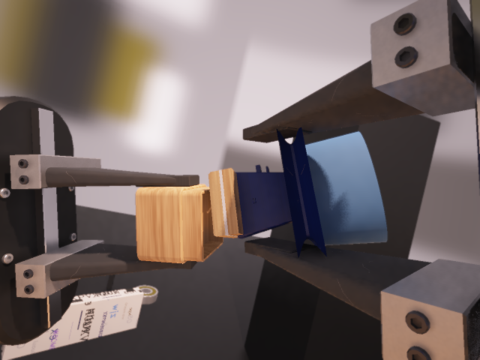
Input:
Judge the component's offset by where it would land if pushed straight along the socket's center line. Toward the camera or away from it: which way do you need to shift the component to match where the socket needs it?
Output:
Away

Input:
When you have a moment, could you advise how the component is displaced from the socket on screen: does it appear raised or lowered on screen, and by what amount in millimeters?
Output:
Raised, 6.7 mm

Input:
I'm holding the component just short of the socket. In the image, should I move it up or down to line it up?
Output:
down

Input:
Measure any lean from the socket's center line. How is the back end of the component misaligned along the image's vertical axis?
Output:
Tilted up

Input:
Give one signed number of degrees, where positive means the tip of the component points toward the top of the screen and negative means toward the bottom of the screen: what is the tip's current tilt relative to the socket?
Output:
-10
